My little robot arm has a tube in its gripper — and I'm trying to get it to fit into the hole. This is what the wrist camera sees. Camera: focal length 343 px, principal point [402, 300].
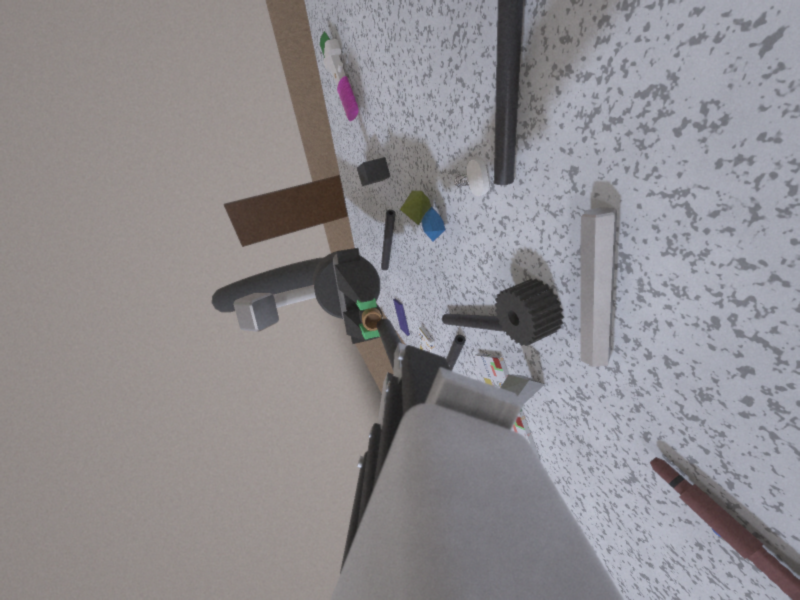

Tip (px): [384, 325]
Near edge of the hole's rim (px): [370, 314]
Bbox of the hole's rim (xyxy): [364, 313, 380, 328]
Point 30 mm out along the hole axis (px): [377, 335]
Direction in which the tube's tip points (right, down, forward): [-0.20, -0.28, 0.94]
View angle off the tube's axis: 22 degrees
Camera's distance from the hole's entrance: 26.4 cm
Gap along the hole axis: 1.4 mm
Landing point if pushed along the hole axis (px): [384, 325]
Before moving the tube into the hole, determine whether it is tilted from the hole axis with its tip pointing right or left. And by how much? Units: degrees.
1 degree left
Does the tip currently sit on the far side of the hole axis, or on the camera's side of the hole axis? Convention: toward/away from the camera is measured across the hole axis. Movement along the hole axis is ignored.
Far side
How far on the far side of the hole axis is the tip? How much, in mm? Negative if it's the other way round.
5.9
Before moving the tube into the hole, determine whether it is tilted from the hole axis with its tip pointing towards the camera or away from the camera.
Towards
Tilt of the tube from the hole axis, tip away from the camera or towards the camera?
Towards
